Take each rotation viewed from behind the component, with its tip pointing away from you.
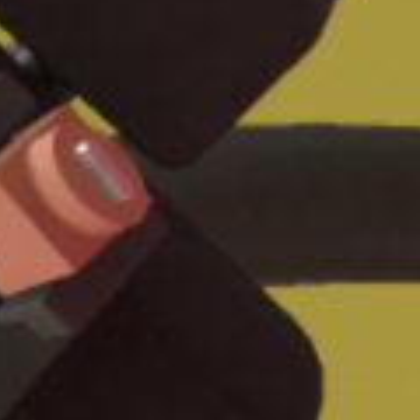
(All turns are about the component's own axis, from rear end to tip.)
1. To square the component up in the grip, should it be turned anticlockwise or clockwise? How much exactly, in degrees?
6° clockwise
